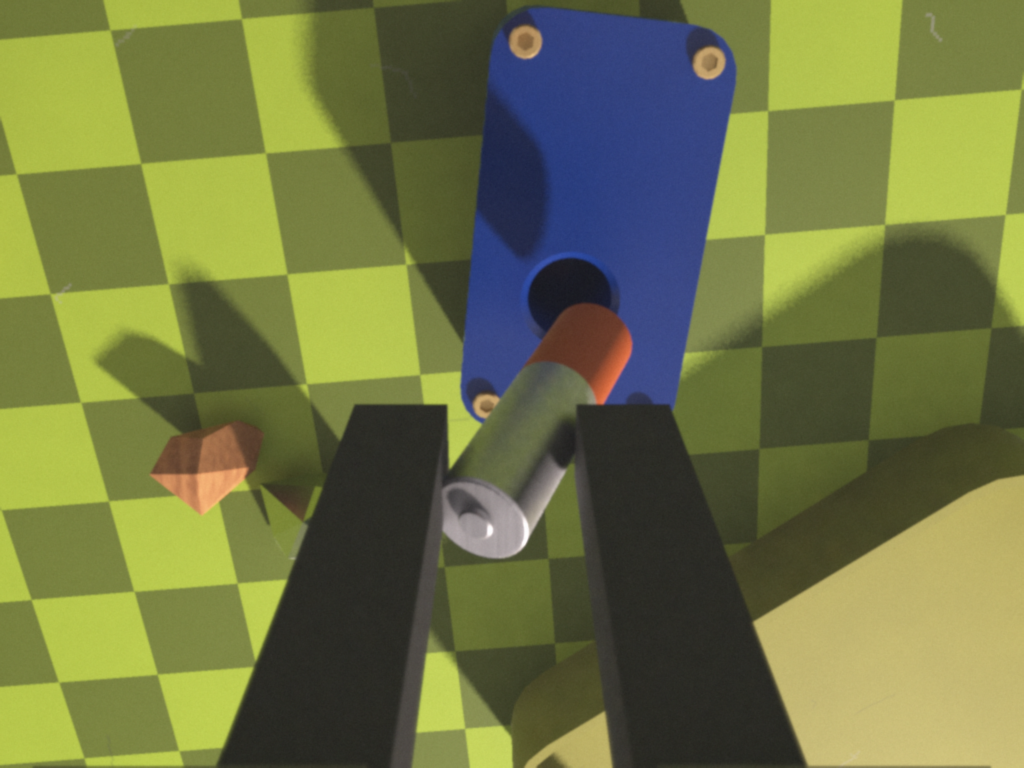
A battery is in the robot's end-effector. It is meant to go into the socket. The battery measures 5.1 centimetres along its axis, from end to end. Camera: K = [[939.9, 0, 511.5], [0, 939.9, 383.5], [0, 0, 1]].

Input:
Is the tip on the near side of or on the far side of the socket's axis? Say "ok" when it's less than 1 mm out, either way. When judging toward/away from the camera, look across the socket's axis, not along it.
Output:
far side
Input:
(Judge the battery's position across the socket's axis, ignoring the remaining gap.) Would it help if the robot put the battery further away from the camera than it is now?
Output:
No
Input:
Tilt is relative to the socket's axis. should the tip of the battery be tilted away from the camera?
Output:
yes
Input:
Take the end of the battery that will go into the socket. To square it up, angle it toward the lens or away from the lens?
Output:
Away from the lens
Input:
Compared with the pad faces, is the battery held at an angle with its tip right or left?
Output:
right
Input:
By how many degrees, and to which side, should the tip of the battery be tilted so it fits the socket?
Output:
26.1° to the left
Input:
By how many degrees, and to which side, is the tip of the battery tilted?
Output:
26.1° to the right
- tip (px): [593, 338]
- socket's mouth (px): [570, 300]
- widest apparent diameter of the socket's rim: 85 px
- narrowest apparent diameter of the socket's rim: 80 px
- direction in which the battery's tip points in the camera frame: [0.38, -0.53, 0.76]
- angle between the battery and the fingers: 25.5 degrees
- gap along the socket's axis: 11.3 mm
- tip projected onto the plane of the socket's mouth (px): [587, 317]
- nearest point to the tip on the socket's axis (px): [575, 320]
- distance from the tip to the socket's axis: 4.6 mm
